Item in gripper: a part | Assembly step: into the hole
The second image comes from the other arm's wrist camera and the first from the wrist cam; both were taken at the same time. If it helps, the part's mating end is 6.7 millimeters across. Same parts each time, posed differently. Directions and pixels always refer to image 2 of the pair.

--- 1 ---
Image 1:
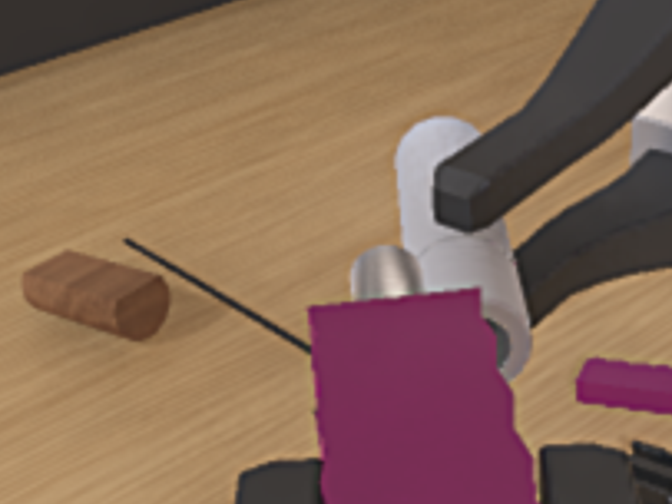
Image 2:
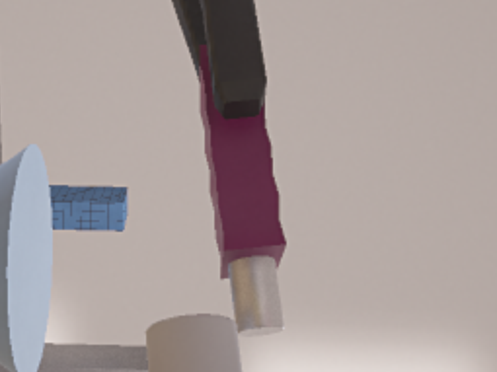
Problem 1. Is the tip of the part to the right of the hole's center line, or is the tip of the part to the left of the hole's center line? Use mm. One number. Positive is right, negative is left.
9.1
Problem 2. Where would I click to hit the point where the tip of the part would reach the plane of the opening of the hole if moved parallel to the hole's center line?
(261, 334)

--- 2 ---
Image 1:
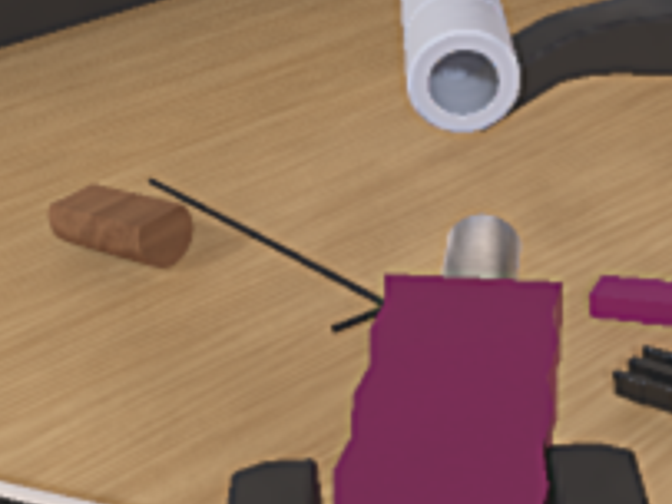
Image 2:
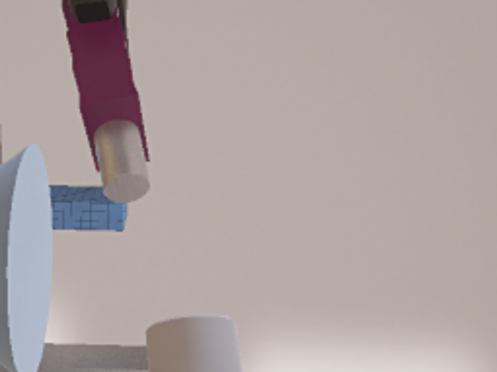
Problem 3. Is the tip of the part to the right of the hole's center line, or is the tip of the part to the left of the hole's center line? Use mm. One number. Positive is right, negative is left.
-6.8
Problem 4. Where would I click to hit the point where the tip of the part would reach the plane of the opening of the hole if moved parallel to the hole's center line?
(137, 330)

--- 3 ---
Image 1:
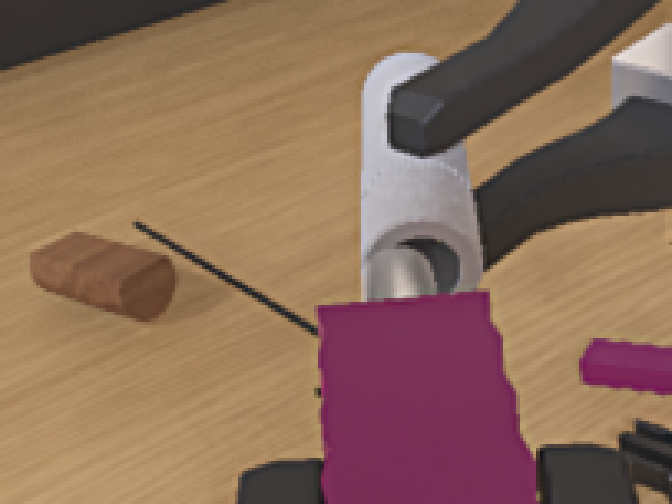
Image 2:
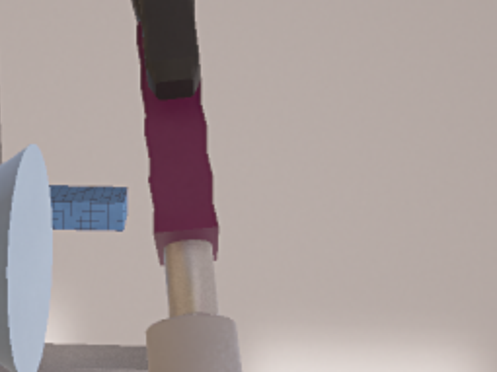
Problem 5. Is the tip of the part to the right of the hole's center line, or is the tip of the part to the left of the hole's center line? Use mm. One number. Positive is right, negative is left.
0.6
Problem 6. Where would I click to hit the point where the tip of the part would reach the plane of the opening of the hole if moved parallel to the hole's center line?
(195, 330)

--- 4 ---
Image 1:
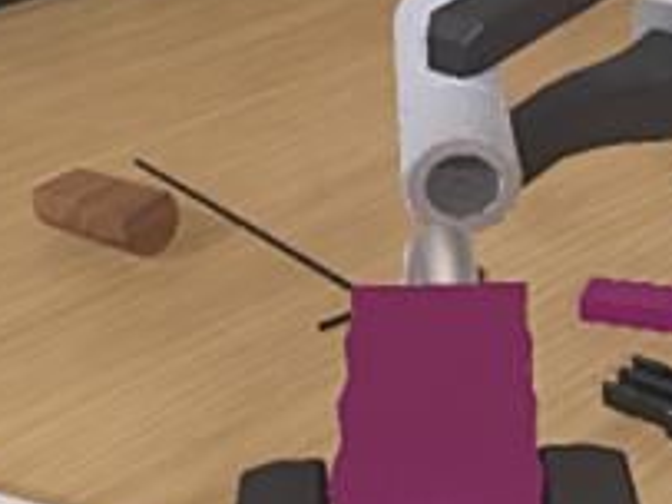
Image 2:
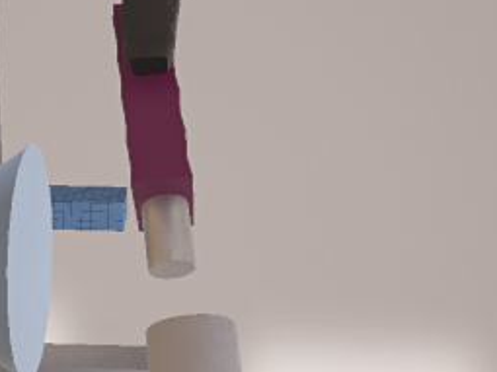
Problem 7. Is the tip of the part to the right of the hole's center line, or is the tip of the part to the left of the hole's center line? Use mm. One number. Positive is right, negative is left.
-1.7
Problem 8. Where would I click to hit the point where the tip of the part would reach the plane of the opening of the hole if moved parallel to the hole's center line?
(178, 332)
